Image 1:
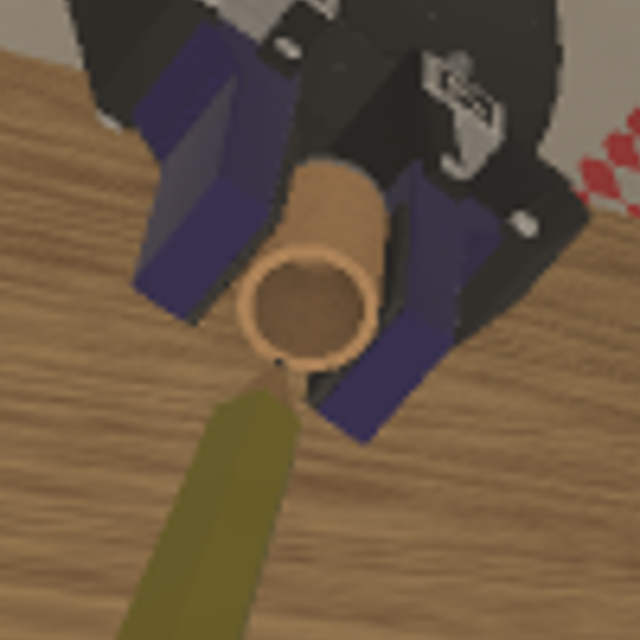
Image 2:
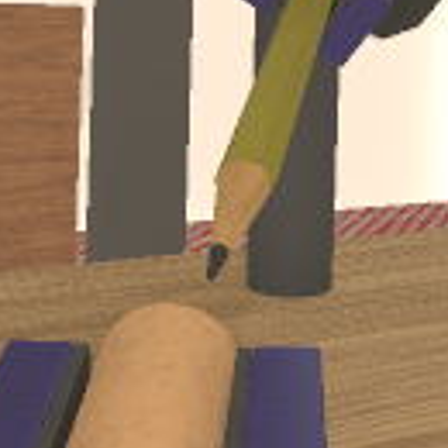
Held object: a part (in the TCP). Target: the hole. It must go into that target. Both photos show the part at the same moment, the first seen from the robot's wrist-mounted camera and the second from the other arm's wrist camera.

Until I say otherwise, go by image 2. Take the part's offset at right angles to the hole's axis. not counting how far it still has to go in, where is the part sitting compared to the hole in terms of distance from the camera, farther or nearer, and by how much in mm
nearer, 2 mm
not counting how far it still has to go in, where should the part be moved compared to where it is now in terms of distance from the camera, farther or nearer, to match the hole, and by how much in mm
farther, 2 mm
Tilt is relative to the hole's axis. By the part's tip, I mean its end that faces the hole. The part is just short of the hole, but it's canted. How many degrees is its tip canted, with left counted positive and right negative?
+5°
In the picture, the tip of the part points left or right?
left
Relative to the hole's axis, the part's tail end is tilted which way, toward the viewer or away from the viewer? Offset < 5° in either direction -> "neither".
toward
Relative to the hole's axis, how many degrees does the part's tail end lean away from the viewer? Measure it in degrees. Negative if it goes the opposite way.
-9
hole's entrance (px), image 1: (308, 309)
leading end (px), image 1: (280, 362)
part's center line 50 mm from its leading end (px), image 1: (221, 529)
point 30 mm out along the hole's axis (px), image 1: (287, 427)
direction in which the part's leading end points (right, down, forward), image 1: [0.02, -0.15, 0.99]
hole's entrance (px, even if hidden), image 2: (170, 365)
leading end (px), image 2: (210, 278)
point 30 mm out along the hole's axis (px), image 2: (198, 246)
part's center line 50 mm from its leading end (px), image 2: (270, 109)
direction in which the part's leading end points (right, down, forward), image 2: [-0.14, 0.39, -0.91]
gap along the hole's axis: 1.9 cm
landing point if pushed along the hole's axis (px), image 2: (193, 359)
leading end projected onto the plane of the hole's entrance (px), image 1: (294, 290)
